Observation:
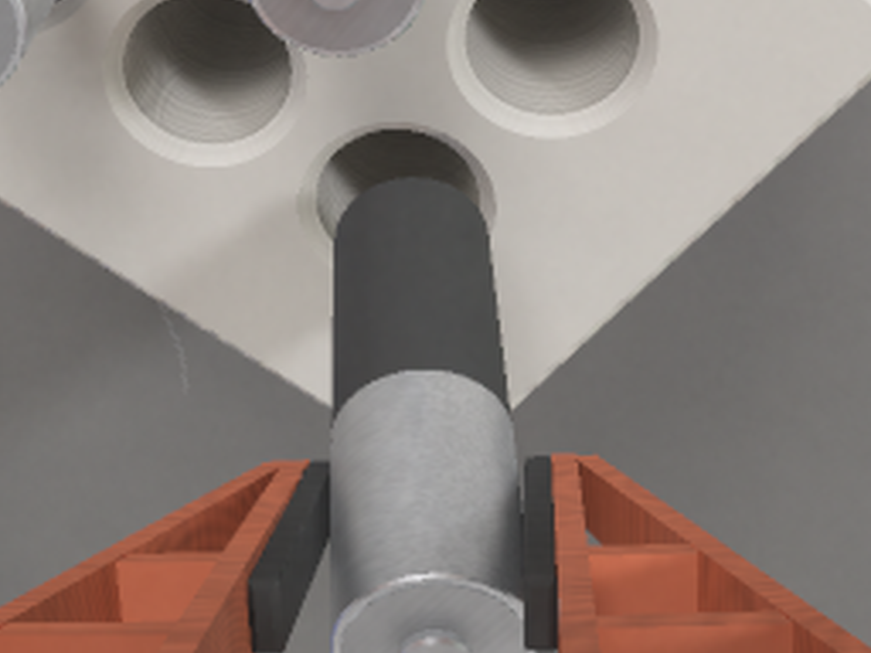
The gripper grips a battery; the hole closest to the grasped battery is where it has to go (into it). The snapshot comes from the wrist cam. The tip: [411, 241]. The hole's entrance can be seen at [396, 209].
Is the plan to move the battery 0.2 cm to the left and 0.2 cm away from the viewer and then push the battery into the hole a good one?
Not yet. Tilt the battery's back end 4° to the left, pivoting on its tip. Then make that move, and push it straight in.
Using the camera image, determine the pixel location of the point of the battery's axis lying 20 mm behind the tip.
[418, 376]
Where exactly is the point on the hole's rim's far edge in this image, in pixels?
[391, 278]
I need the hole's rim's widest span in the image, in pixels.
166
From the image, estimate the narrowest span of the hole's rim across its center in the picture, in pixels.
141
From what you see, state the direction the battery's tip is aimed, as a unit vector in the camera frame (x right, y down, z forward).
[-0.08, -0.68, 0.73]
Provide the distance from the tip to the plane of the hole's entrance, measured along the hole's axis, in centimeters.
0.8
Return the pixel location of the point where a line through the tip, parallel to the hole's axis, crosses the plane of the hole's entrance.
[415, 196]
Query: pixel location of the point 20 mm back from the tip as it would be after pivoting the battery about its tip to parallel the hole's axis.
[402, 370]
